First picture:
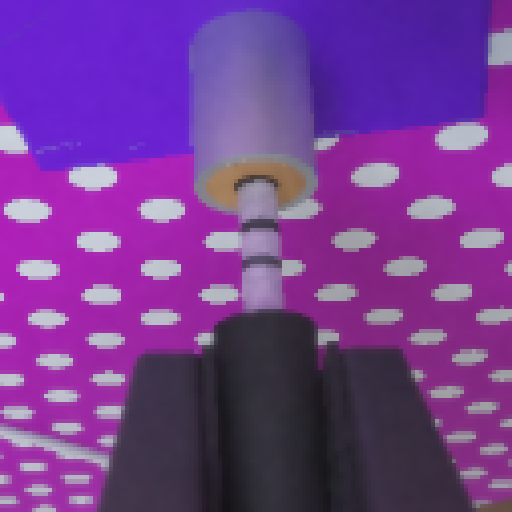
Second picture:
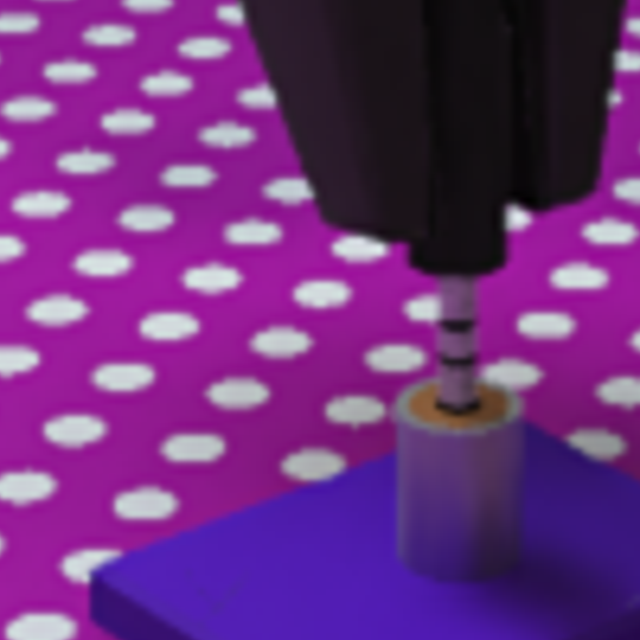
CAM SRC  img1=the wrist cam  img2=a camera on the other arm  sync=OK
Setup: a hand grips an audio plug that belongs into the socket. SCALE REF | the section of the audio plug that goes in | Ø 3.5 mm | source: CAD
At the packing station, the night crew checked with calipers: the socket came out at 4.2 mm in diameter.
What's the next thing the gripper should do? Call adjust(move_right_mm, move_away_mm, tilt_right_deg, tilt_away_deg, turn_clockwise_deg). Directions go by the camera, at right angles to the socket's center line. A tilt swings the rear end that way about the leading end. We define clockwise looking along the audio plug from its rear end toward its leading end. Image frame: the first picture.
adjust(-0.1, 0.2, 0, 0, 0)

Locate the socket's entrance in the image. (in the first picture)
(256, 185)

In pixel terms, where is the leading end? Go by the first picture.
(257, 186)

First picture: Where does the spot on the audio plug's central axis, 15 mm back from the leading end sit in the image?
(265, 341)

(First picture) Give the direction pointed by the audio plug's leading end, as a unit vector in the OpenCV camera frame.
[-0.02, -0.90, 0.43]

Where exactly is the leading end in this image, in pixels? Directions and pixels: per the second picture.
(458, 401)

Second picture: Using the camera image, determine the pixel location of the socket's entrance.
(458, 404)

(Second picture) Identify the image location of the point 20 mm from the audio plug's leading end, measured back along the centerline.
(456, 193)

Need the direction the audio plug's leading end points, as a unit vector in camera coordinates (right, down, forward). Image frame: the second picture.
[-0.04, 0.86, 0.51]

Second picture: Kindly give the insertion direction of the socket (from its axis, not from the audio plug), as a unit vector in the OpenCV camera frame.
[-0.04, 0.86, 0.51]

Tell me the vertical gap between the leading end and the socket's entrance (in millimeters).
0.2

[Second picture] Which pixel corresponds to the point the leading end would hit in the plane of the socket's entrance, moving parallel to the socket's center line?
(458, 403)

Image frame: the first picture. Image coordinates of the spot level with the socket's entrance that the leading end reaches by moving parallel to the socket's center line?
(257, 184)
